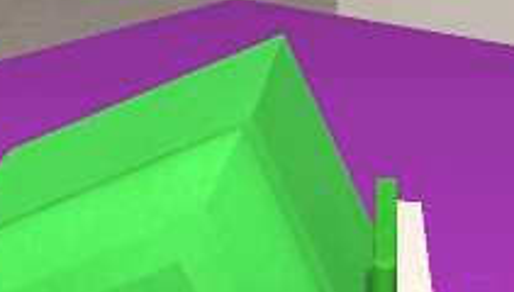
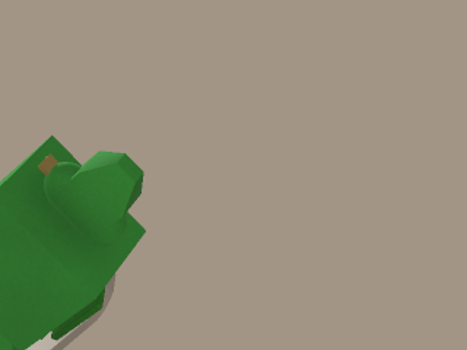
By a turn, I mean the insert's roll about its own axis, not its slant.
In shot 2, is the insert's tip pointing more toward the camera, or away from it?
Toward
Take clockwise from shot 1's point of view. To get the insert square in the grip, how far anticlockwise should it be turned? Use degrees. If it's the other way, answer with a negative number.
-24
